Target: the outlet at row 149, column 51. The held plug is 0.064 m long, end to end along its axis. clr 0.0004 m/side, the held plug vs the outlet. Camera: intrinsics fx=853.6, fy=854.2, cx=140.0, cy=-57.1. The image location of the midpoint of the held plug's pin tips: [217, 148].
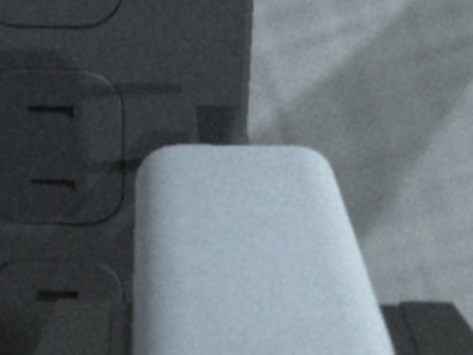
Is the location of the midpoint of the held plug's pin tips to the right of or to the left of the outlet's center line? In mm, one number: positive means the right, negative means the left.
24.1
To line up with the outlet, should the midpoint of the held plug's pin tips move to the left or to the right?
left
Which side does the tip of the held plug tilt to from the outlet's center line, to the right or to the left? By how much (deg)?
left, 1.7°
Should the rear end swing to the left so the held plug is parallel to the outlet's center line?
yes
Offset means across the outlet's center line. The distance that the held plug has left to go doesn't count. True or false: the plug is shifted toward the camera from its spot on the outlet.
True
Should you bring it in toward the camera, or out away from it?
Out away from it
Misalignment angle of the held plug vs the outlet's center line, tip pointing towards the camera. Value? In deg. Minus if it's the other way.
1.5
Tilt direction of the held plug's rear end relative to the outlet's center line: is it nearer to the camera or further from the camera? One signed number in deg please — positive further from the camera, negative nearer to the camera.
1.5
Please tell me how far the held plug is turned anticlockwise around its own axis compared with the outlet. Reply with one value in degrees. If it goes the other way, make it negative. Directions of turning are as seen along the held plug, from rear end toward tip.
0.0
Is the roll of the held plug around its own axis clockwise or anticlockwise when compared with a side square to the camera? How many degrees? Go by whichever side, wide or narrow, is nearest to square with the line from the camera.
clockwise, 8.6°
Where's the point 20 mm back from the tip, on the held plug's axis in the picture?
[230, 244]
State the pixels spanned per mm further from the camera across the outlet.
5.7
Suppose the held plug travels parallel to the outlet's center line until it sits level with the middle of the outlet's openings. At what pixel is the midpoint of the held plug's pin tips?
[215, 123]
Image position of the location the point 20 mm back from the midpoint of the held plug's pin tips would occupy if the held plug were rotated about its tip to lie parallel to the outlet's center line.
[226, 240]
